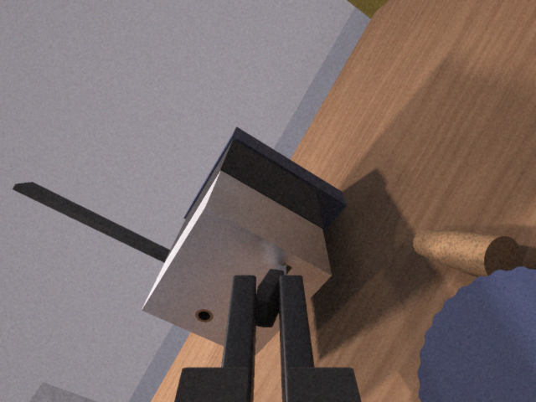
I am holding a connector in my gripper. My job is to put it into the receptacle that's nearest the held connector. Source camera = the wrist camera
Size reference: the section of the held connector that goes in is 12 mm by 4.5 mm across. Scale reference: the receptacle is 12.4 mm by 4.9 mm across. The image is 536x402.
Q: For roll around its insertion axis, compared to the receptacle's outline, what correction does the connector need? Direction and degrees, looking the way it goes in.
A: Clockwise 32.1°
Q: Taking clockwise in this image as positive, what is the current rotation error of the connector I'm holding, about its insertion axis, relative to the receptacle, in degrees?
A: -32.1°
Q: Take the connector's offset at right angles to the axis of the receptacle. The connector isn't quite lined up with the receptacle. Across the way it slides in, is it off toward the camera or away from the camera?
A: toward
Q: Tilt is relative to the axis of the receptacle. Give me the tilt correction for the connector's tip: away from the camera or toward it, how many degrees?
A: Toward the camera, 18.5°
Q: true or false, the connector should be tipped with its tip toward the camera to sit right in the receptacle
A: true
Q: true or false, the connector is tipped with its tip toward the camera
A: false
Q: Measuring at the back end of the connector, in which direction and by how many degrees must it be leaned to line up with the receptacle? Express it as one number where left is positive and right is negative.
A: -12.0°
